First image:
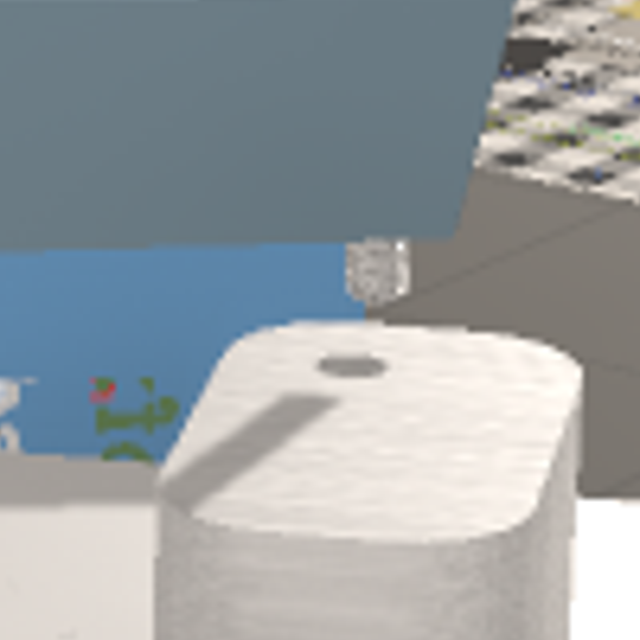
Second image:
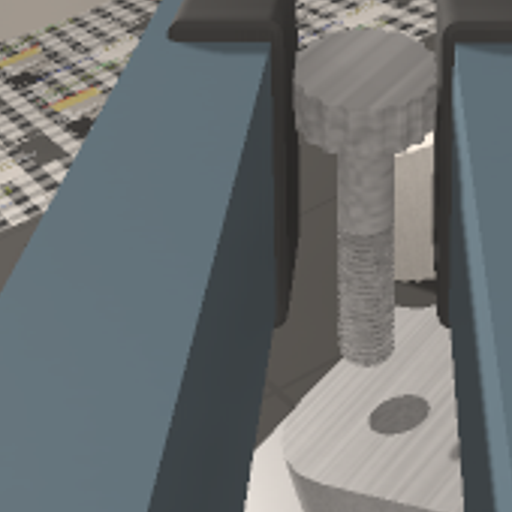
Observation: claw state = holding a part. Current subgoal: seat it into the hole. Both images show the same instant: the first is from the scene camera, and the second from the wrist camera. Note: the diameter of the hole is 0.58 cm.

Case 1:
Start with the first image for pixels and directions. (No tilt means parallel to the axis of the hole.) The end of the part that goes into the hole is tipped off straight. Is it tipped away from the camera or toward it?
away

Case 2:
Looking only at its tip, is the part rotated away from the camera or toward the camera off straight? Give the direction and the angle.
Away from the camera, 18°

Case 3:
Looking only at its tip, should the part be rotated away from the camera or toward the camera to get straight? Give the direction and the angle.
Toward the camera, 18°

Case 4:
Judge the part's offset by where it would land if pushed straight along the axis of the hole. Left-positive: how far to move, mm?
2 mm

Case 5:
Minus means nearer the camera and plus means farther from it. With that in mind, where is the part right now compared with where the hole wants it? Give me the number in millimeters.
+3 mm

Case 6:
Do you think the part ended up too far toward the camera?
No

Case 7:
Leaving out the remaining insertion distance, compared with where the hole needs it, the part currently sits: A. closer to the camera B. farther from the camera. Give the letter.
B
